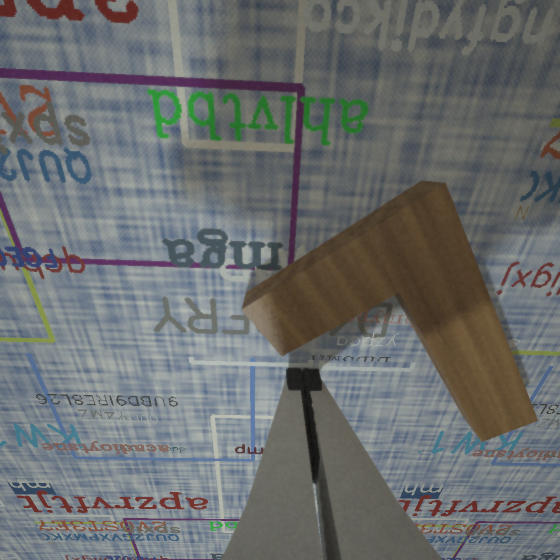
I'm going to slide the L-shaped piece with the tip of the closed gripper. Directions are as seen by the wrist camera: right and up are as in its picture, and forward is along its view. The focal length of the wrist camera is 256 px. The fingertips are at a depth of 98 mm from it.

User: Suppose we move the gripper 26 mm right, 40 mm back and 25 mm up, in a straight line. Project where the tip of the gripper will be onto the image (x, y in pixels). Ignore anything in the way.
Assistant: (434, 339)

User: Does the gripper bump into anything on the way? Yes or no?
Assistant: No

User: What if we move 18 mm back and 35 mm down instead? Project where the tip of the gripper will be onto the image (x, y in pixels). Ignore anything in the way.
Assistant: (306, 512)
